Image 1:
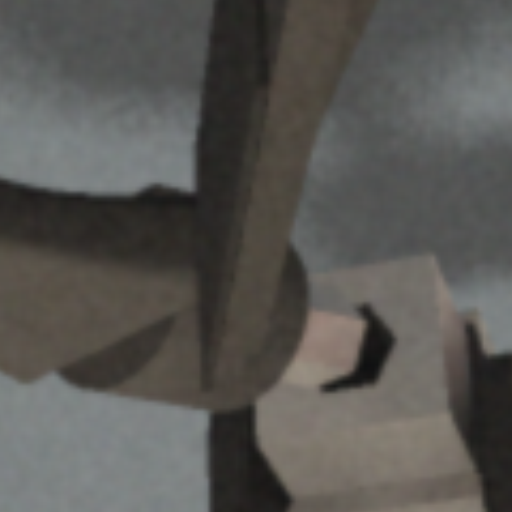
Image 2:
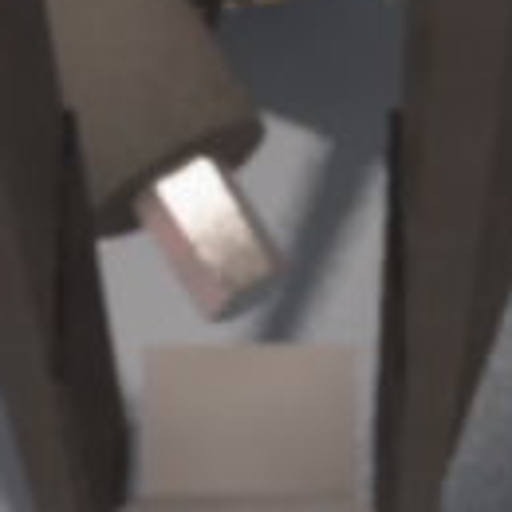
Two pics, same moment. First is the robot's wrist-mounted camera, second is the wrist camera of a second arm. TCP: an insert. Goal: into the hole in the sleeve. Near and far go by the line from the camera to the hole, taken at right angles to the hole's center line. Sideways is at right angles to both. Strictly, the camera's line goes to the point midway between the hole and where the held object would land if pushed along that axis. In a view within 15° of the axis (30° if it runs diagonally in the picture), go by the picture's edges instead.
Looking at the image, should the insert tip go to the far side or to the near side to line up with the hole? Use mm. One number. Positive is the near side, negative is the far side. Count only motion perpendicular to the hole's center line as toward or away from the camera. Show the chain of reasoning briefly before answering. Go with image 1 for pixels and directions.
Image 1: leading end at (329, 338), hole at (345, 348)
Image 2: leading end at (250, 298), hole at (250, 384)
Let g be the gap along the axis, d the offset away from image 1's camera, and s the offset to the right in image 1
s ≈ -0.7 mm
In image 1 it looks 1.2 mm out along the axis: 0.47 g + 0.88 d = 1.2
In image 2 it looks 6.5 mm out along the axis: 0.91 g - 0.39 d - 0.13 s = 6.5
Solving: g = 6.2 mm, d = -2.0 mm
=> -2.0
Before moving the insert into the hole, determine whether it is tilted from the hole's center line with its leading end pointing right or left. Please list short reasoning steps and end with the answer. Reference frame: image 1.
Leading end at (329, 338)
30 mm back along its center line: (40, 278)
If it were straight, that would be at (232, 151)
The difference has a component of 232.0 px left
At about 14.4 px/mm, that's 232.0 / 14.4 = 16.1 mm
Its tail end leans asin(16.1 / 30) = 32° that way, so its leading end points right
=> Right
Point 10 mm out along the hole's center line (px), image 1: (317, 293)
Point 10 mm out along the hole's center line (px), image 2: (251, 266)
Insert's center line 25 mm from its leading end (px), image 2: (83, 29)
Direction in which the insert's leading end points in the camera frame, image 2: [0.52, 0.85, -0.11]
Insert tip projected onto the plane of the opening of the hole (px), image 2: (249, 373)
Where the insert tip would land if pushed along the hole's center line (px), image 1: (347, 371)
